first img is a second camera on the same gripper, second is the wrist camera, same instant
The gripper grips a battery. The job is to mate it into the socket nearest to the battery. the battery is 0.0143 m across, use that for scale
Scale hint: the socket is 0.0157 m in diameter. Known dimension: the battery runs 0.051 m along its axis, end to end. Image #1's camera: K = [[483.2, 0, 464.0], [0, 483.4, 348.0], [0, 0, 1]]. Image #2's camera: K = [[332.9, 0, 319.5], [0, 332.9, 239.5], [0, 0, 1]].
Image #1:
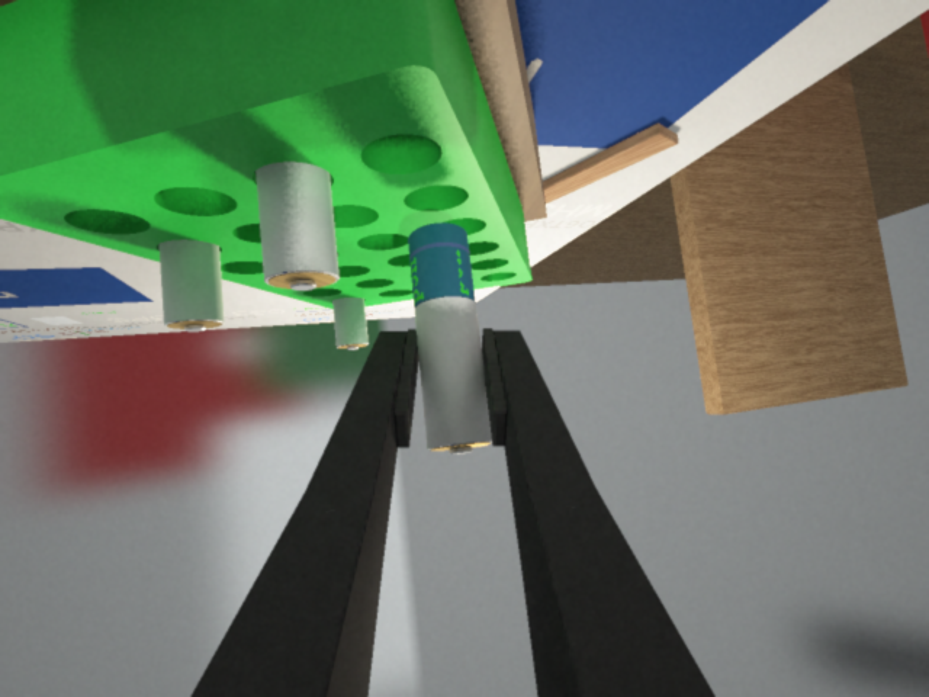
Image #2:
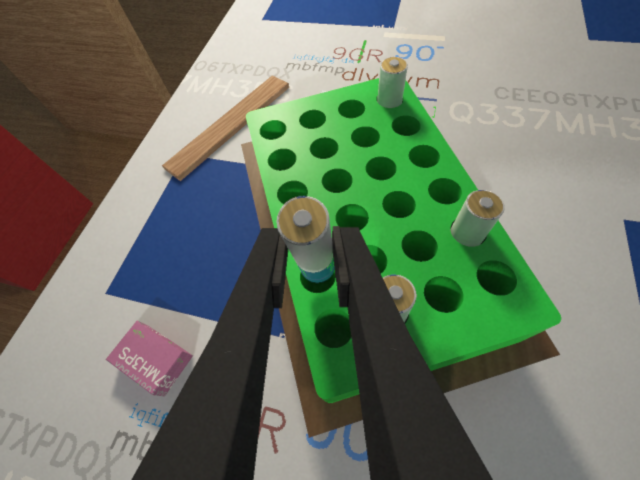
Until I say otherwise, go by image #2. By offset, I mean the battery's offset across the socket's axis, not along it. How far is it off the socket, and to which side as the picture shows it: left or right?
1 mm to the right
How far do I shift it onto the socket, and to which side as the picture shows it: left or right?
1 mm to the left
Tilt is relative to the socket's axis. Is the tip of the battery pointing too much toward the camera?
No
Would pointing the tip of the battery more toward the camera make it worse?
No
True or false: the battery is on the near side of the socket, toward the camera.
False
